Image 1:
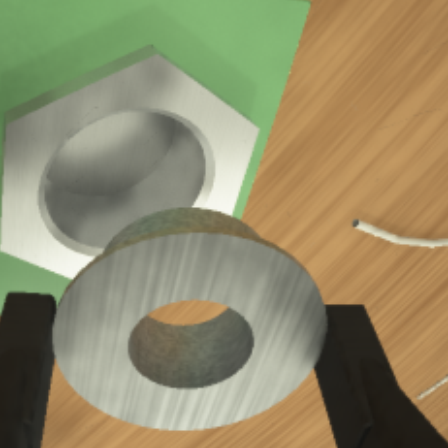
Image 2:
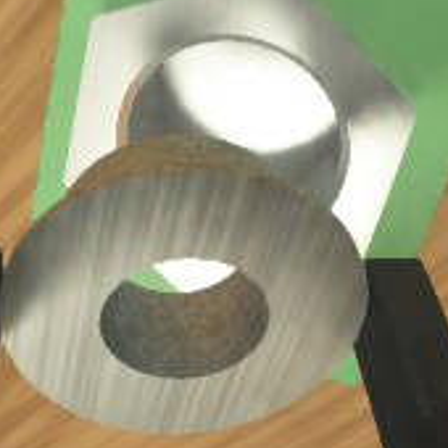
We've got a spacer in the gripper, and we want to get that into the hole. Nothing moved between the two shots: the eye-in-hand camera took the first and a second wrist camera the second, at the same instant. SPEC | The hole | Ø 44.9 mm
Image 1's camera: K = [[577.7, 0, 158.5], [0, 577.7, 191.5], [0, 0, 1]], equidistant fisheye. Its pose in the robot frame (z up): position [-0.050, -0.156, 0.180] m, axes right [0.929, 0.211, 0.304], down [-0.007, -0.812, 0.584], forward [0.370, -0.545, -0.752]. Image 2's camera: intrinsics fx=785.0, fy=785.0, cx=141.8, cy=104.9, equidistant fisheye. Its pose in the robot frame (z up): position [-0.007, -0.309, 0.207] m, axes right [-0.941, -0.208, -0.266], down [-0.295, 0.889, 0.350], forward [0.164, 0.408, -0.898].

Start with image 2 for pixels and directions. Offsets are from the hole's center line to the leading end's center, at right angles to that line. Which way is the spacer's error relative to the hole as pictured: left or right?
Left
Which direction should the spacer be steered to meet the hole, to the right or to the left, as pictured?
It should be steered to the right.
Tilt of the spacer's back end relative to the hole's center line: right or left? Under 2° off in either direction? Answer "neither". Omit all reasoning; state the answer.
right
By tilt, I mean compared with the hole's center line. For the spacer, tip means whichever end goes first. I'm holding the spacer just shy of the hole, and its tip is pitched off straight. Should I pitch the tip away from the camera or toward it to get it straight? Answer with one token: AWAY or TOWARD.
AWAY
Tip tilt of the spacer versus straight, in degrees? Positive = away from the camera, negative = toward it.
-2.7°
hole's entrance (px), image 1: (129, 189)
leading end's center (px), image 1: (185, 284)
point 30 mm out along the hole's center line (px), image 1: (164, 266)
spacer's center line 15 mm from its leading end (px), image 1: (189, 331)
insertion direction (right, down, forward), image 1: [-0.30, -0.58, 0.75]
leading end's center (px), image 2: (177, 237)
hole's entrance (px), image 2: (230, 150)
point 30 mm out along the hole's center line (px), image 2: (200, 221)
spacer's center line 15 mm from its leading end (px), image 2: (182, 301)
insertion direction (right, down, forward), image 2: [0.27, -0.35, 0.90]
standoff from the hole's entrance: 0.0365 m
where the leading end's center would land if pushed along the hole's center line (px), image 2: (217, 148)
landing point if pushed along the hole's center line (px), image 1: (138, 188)
